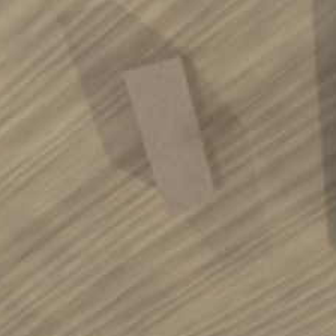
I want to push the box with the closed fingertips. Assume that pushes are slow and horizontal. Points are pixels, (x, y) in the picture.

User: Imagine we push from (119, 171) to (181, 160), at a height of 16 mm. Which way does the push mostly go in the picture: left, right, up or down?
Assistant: right

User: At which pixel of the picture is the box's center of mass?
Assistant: (172, 133)

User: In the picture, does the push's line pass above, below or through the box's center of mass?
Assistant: Below it

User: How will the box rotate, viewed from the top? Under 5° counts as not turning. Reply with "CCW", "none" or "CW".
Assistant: CCW
